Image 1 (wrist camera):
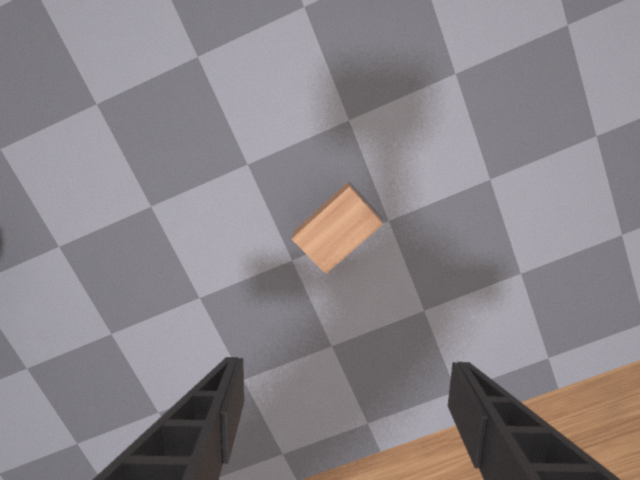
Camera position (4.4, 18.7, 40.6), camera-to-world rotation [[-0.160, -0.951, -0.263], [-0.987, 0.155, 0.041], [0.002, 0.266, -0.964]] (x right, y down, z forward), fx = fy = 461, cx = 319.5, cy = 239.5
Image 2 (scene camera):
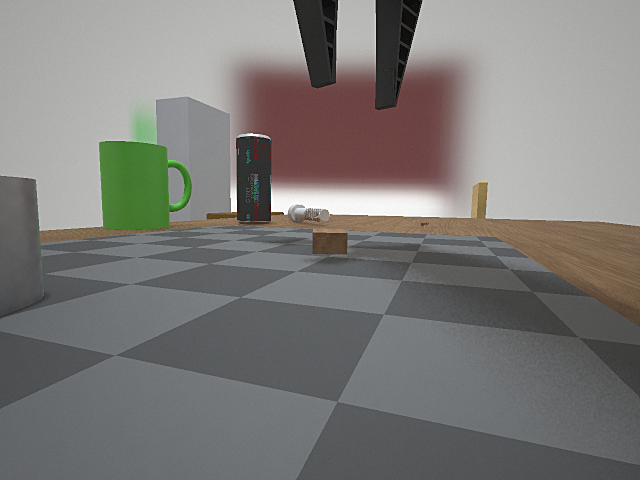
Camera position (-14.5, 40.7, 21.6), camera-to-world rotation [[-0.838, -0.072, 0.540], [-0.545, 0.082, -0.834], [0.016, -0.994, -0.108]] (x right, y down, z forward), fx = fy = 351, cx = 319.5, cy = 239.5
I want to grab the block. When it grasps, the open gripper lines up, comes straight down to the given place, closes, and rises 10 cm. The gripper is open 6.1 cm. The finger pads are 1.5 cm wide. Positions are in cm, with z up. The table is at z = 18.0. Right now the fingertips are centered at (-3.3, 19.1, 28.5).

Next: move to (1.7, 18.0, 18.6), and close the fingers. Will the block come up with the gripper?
No

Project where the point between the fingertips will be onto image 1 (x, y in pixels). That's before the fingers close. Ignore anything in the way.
(343, 168)

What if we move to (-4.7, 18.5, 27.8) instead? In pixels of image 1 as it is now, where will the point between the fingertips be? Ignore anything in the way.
(371, 404)

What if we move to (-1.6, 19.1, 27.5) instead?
(336, 314)

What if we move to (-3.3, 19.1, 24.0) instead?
(340, 317)

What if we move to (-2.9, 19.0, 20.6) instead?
(339, 275)
